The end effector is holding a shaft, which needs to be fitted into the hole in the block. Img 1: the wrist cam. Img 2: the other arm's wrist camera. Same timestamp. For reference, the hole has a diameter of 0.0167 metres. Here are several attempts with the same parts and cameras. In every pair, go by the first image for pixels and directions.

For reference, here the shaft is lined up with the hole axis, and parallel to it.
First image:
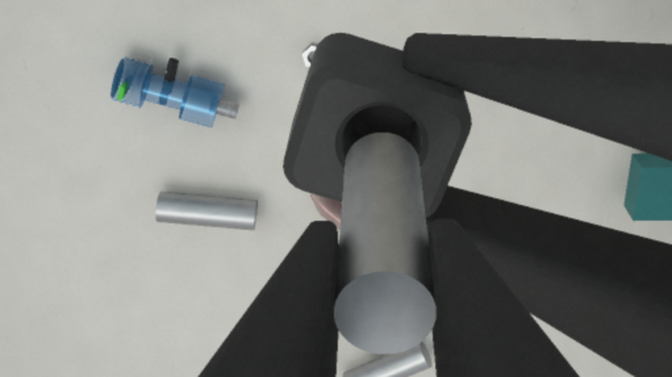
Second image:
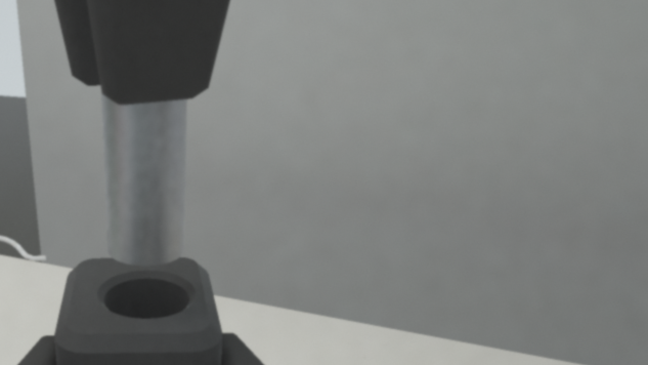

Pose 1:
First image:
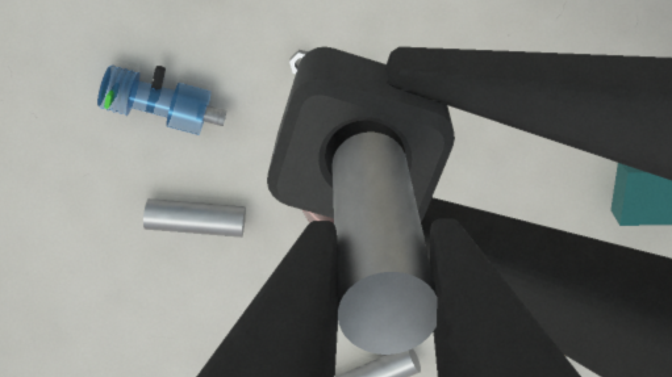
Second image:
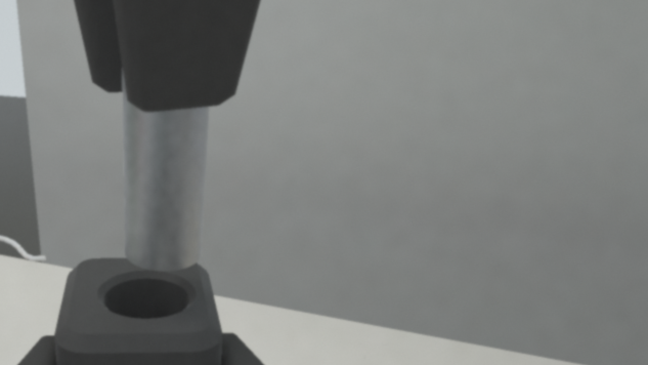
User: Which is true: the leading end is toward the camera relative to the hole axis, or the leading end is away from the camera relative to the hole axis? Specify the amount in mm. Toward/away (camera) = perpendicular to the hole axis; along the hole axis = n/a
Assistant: toward, 3 mm

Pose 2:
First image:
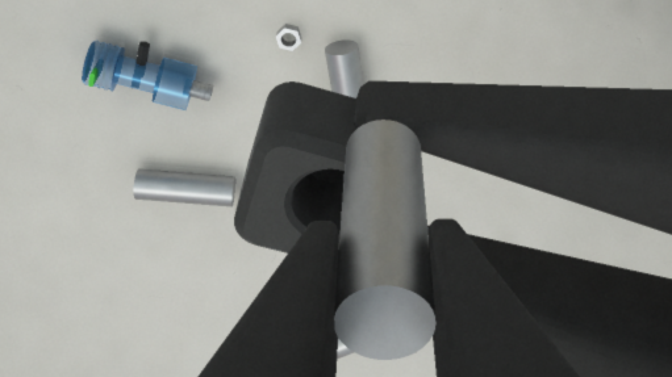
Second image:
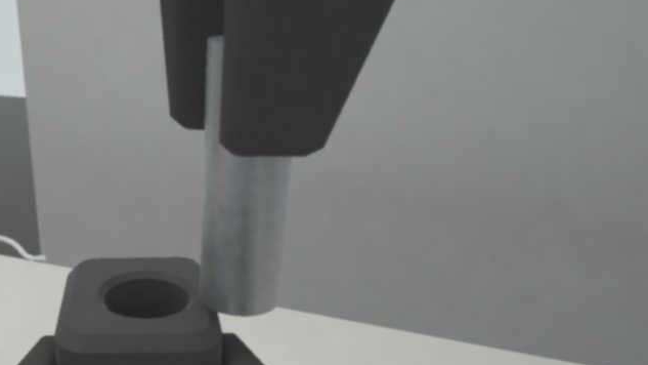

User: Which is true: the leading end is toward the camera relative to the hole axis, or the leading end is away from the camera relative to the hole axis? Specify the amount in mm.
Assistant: toward, 15 mm

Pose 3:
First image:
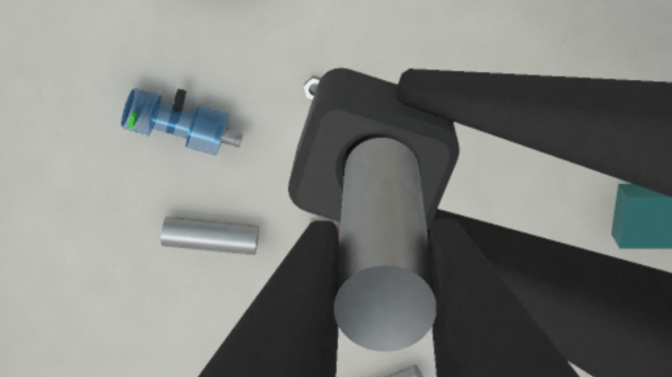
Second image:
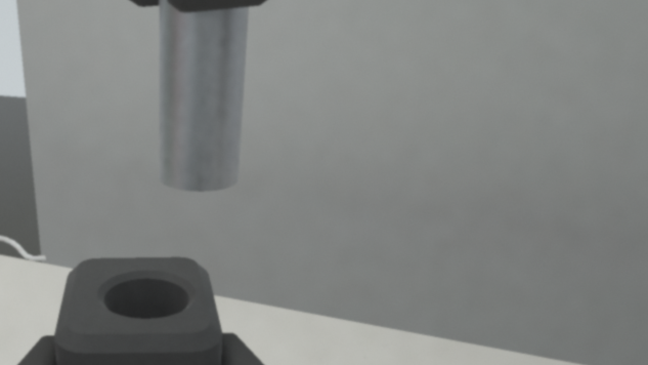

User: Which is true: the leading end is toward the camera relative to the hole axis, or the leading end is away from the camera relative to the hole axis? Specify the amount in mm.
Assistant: toward, 10 mm

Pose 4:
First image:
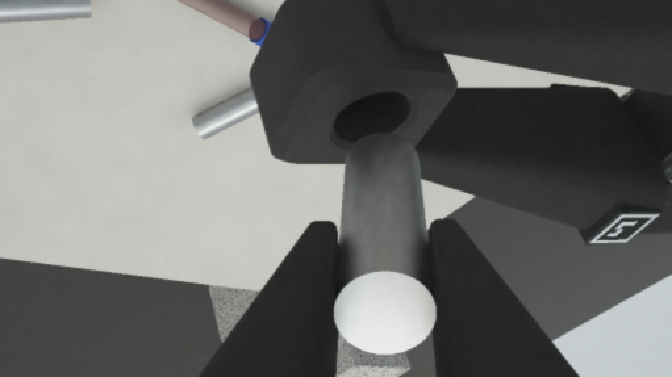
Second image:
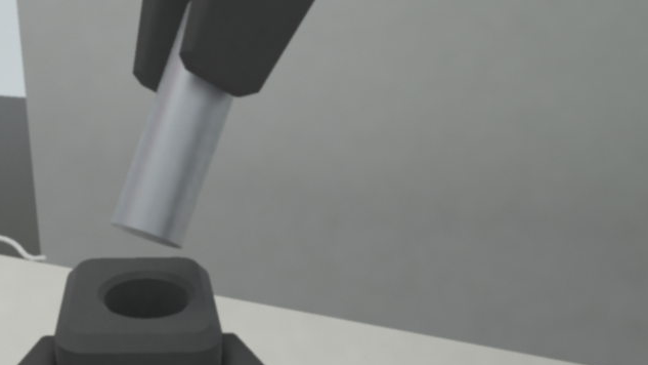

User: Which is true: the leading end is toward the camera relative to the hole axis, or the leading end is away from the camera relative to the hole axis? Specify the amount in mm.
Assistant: toward, 1 mm
